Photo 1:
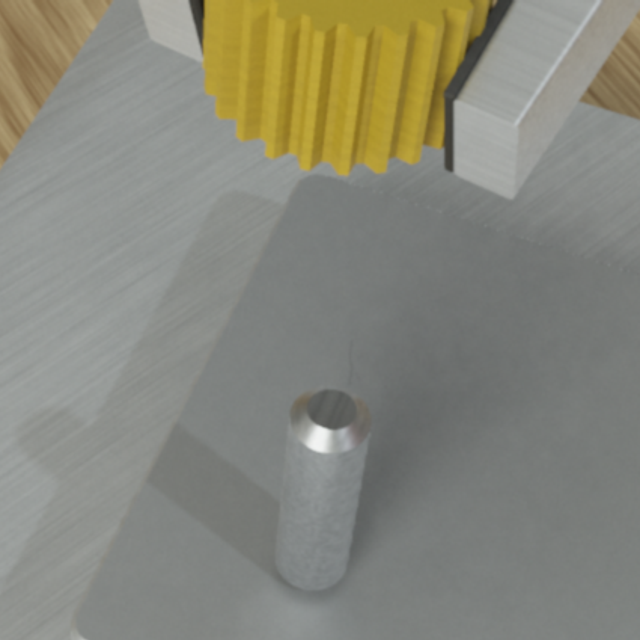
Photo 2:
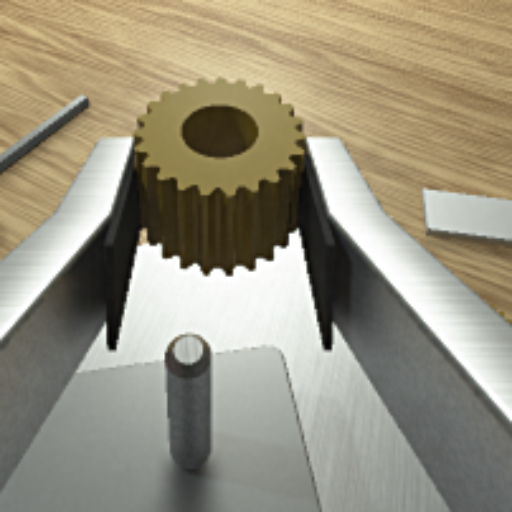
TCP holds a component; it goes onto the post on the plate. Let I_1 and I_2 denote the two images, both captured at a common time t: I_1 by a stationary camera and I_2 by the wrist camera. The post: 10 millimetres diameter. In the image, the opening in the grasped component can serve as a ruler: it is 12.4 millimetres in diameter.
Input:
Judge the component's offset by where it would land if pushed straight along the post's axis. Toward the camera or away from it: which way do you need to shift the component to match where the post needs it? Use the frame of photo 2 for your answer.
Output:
Away
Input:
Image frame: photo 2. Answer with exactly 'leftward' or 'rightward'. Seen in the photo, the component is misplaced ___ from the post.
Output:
rightward
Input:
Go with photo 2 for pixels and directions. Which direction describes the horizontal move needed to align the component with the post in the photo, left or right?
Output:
Left
